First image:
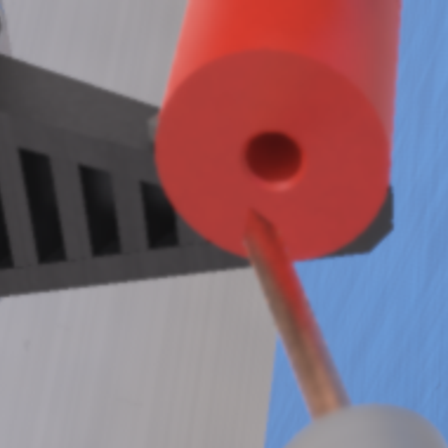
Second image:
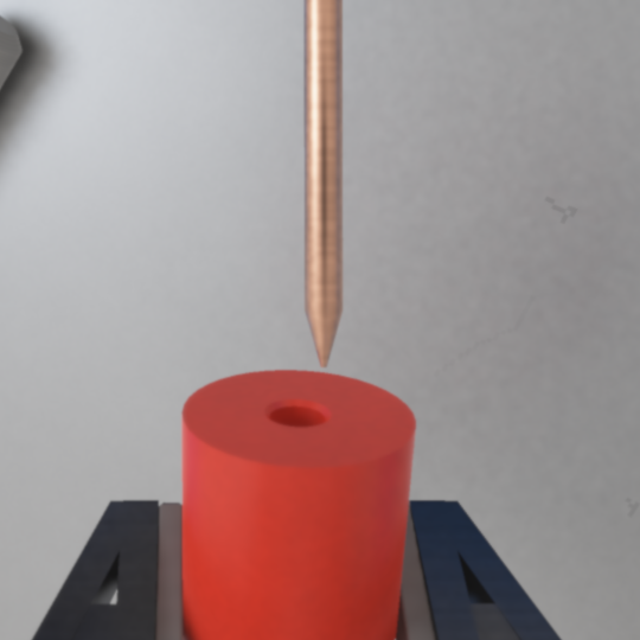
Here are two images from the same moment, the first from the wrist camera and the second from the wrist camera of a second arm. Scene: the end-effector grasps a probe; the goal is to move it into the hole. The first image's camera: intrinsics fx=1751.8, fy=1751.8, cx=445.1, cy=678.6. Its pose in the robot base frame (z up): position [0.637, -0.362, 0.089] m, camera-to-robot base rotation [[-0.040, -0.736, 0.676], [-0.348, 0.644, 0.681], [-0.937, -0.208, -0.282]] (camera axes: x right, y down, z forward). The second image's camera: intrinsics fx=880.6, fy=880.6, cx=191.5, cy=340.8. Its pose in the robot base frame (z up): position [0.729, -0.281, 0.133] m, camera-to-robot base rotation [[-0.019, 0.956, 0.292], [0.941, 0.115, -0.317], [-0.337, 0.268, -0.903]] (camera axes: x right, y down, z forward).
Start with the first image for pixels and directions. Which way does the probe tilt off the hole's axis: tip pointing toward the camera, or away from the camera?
Away
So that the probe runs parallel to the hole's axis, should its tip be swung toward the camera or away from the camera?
Toward
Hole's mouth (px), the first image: (273, 160)
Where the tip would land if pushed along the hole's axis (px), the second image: (320, 420)
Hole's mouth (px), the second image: (297, 412)
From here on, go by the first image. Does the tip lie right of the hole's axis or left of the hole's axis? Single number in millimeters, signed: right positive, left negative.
-1.1
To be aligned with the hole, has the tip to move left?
No
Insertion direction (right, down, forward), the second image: [0.00, 0.94, 0.34]
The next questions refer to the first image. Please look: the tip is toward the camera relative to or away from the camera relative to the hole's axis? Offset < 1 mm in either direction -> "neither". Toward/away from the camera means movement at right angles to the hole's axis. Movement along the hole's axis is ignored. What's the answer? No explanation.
Away
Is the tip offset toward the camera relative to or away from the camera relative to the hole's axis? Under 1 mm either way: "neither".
Away
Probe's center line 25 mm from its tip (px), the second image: (323, 17)
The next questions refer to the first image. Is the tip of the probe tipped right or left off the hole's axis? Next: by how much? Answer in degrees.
Left, 16.5°
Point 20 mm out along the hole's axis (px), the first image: (248, 316)
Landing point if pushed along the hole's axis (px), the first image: (255, 179)
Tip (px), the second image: (323, 366)
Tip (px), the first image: (250, 209)
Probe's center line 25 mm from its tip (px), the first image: (330, 409)
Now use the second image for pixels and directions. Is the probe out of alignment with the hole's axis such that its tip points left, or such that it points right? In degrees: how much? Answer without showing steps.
Right, 3.0°
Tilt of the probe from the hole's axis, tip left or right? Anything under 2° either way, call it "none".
Right
